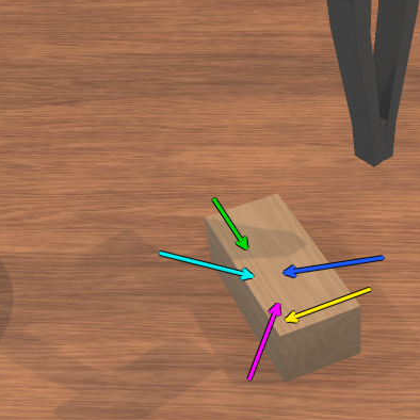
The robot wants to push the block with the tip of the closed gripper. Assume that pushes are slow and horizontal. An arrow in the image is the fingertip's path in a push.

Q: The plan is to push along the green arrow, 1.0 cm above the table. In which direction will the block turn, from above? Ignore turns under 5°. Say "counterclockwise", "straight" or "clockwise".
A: straight
